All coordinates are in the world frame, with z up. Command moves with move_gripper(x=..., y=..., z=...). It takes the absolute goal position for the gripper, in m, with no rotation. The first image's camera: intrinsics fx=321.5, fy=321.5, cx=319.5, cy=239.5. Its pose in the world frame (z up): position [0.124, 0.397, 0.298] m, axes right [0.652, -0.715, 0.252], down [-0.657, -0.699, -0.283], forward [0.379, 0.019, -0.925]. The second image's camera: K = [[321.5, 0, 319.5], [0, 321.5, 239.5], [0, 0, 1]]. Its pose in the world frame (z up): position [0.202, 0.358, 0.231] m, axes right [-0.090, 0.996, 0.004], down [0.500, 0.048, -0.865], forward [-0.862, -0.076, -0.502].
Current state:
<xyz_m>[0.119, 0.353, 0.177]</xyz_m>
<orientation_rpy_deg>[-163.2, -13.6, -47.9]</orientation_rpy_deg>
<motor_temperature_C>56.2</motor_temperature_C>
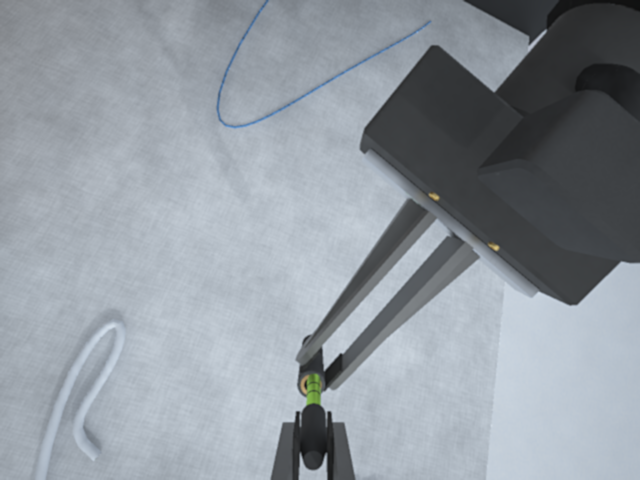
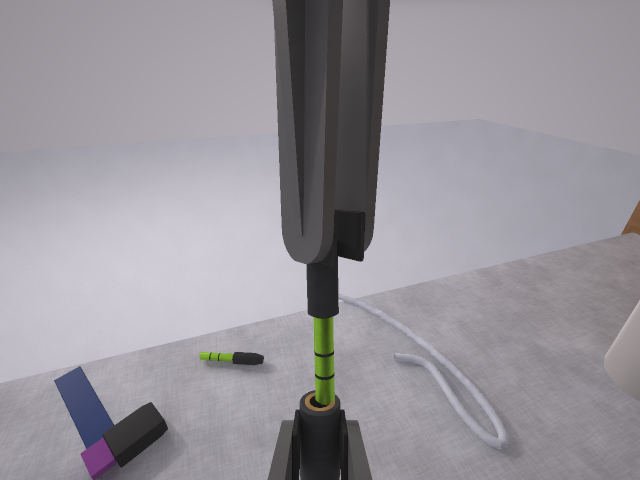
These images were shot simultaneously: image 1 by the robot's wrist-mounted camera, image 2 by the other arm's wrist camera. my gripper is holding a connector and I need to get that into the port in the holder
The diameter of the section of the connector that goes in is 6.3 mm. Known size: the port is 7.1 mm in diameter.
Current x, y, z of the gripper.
[0.119, 0.353, 0.177]
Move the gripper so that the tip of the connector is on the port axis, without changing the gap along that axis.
move_gripper(x=0.115, y=0.351, z=0.175)
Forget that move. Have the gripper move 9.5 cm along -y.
move_gripper(x=0.119, y=0.258, z=0.177)
